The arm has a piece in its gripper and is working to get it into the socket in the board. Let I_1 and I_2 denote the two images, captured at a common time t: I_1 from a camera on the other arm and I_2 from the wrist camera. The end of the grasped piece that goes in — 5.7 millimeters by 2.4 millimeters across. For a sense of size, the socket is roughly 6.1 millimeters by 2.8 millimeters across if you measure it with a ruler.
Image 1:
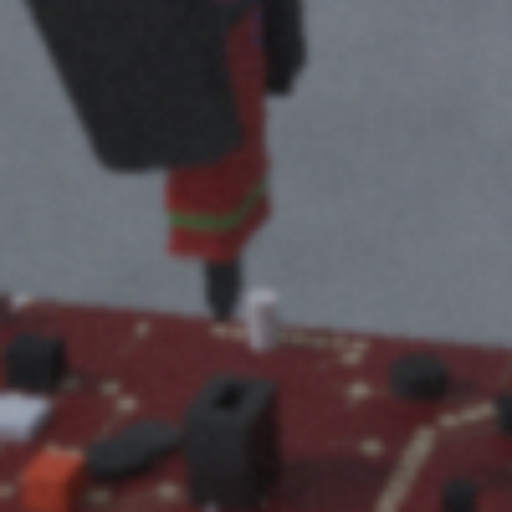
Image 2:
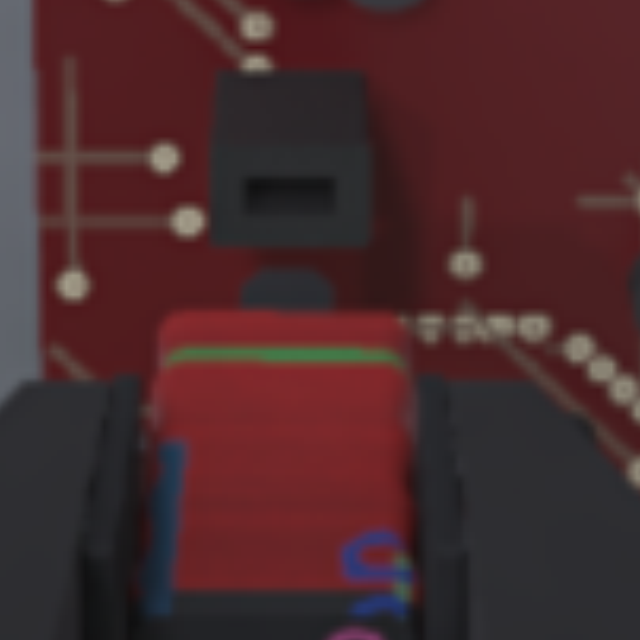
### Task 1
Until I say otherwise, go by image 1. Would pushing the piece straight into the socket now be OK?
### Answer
Yes. It's lined up and straight, so push it straight in.
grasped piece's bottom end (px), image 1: [226, 316]
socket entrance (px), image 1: [230, 397]
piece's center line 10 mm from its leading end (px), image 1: [220, 228]
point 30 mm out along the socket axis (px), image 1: [214, 134]
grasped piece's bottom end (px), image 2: [287, 278]
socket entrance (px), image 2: [289, 196]
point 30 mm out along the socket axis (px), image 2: [284, 489]
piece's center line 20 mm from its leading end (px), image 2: [280, 484]
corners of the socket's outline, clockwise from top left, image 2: [243, 177], [334, 177], [334, 215], [244, 215]
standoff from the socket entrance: 9.6 mm
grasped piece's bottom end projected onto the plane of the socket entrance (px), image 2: [288, 198]
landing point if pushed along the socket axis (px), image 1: [231, 397]
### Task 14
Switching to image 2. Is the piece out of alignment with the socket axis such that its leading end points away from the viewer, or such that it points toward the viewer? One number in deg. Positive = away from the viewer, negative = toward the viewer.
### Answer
0
